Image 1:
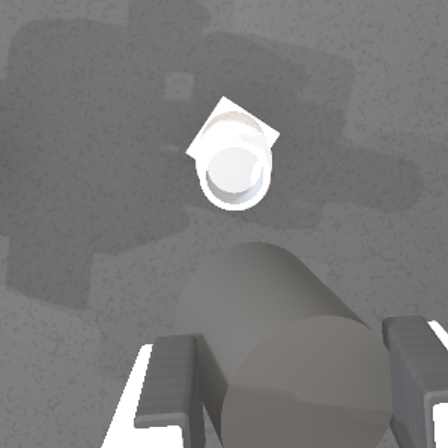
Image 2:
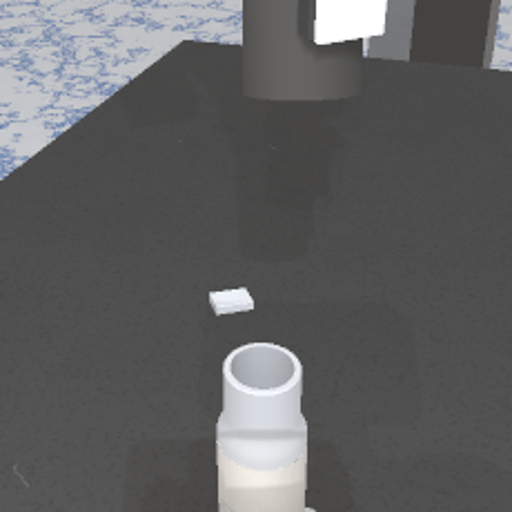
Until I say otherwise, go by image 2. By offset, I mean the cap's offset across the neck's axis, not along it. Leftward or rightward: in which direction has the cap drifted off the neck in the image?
Rightward

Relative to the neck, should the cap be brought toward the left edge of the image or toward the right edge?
It should be brought toward the left edge.

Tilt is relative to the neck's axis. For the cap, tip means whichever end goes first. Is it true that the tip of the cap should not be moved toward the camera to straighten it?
Yes

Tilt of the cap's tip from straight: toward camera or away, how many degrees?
Toward, 18°

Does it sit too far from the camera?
Yes.

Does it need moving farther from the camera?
No.

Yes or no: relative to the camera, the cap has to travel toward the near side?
Yes
